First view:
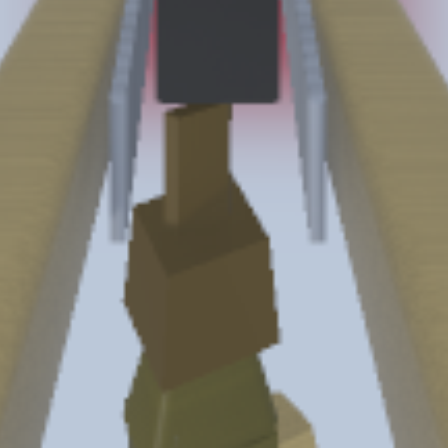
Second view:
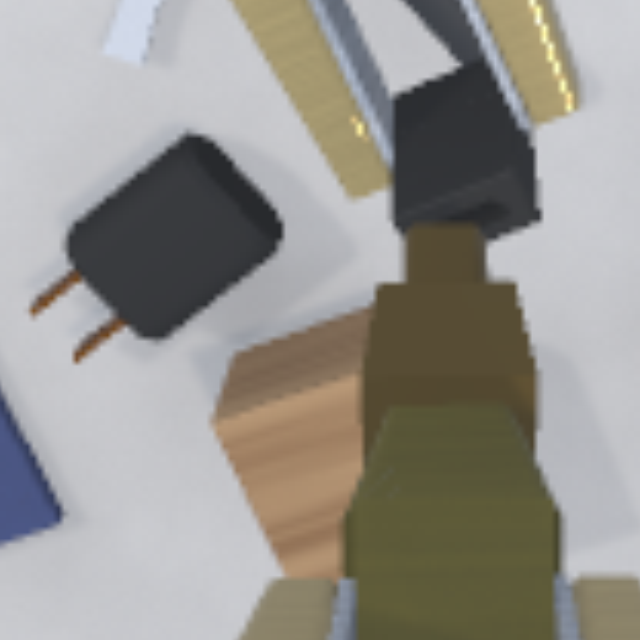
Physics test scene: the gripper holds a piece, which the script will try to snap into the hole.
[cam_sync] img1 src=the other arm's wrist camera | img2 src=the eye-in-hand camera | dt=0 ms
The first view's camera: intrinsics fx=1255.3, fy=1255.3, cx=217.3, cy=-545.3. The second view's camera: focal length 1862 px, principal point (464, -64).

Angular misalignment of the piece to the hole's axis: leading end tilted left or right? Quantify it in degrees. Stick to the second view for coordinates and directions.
left, 1 degree
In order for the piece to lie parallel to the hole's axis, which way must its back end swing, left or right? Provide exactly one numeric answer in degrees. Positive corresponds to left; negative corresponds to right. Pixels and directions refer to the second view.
1
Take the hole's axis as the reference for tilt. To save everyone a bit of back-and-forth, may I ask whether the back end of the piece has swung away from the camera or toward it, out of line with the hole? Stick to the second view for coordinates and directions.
Away
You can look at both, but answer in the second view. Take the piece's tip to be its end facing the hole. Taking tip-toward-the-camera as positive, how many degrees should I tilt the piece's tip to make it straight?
-2 degrees
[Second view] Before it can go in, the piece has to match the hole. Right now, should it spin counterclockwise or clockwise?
counterclockwise
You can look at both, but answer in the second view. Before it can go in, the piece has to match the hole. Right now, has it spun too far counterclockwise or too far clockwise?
clockwise
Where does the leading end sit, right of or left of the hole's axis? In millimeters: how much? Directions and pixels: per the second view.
left, 2.0 mm
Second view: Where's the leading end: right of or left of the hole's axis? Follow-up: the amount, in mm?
left, 2.0 mm
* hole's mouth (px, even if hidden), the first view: (217, 83)
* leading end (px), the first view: (200, 105)
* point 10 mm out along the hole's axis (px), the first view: (217, 167)
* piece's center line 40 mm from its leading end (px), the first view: (200, 413)
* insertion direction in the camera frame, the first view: [0.00, -0.98, -0.21]
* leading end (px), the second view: (443, 230)
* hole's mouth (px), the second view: (465, 221)
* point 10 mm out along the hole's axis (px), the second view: (467, 284)
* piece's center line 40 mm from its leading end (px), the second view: (452, 552)
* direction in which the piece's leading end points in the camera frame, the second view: [-0.03, -0.43, 0.90]
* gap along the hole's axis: 1.7 mm
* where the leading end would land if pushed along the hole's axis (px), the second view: (443, 220)
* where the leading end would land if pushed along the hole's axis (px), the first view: (200, 90)
